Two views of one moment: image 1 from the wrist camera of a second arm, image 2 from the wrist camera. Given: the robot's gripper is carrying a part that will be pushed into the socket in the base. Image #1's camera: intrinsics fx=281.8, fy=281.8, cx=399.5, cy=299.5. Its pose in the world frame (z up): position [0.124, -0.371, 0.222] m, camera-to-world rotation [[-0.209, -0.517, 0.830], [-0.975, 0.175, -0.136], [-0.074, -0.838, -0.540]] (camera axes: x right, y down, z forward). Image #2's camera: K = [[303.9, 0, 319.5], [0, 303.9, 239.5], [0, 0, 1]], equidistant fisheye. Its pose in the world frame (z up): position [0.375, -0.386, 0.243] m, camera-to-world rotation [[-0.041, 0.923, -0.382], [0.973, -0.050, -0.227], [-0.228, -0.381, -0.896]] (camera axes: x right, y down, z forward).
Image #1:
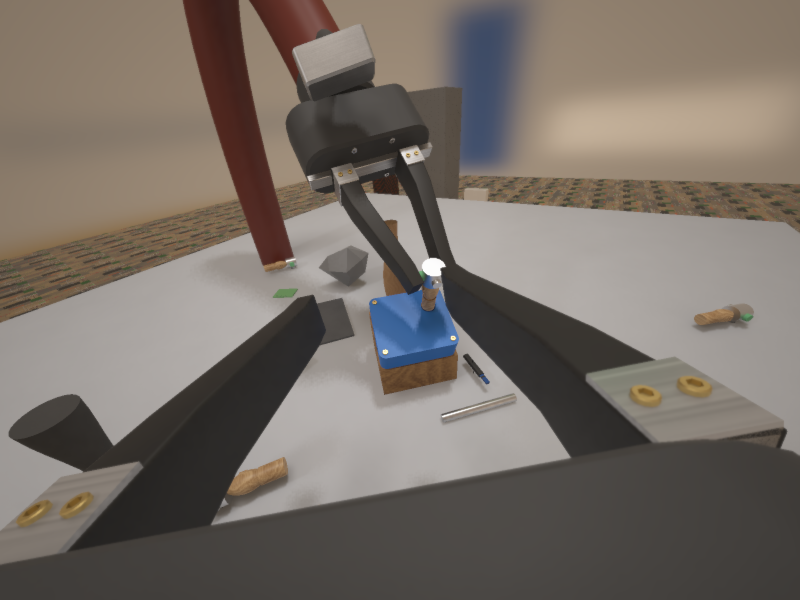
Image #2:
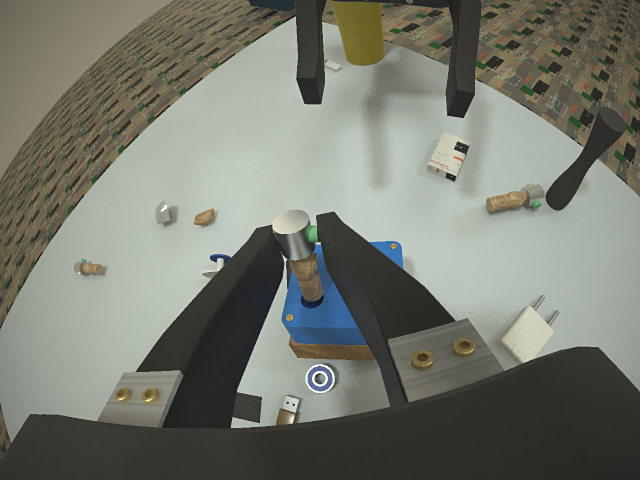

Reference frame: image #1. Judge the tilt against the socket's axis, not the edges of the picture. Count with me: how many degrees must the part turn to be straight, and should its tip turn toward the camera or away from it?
3 degrees, toward the camera.

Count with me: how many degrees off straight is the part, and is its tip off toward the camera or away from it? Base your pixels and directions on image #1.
3 degrees, away from the camera.

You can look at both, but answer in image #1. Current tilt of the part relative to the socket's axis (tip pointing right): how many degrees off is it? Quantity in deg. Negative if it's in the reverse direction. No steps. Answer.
0

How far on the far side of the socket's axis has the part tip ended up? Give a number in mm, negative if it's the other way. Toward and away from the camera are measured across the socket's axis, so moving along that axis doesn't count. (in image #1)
-1.9

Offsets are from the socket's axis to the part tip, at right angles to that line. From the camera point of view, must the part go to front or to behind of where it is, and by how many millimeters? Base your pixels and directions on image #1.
To behind, 1.9 mm
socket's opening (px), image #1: (428, 305)
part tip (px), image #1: (428, 305)
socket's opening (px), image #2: (312, 298)
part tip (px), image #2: (313, 293)
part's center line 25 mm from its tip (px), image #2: (304, 265)
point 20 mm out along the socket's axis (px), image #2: (304, 278)
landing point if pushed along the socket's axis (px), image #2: (314, 296)
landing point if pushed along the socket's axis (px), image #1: (427, 307)

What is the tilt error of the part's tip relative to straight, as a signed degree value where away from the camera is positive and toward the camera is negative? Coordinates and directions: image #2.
-2°

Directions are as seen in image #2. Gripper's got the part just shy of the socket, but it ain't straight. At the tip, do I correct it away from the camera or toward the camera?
Away

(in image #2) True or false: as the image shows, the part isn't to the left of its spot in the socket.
True
